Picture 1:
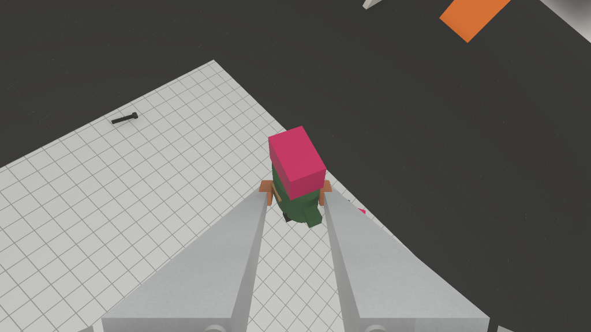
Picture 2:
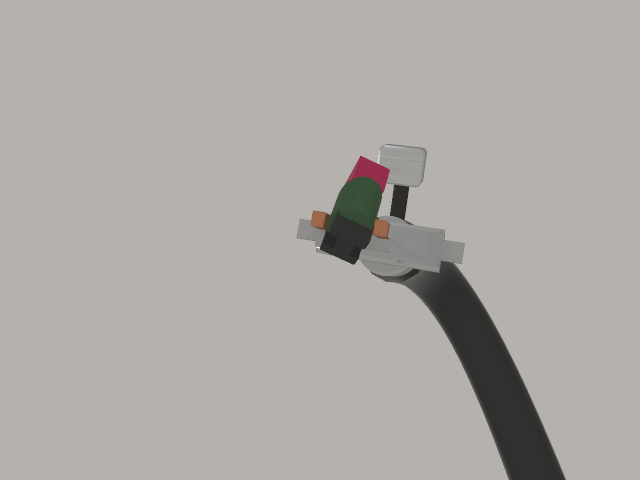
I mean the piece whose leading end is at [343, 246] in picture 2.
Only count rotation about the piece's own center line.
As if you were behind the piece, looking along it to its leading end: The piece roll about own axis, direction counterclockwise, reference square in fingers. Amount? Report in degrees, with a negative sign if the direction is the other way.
24
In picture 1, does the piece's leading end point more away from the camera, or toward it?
away
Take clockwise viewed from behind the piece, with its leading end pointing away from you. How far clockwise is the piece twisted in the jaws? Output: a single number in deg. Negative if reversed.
-24
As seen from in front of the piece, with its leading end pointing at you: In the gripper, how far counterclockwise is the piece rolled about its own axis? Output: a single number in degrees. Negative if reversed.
-24
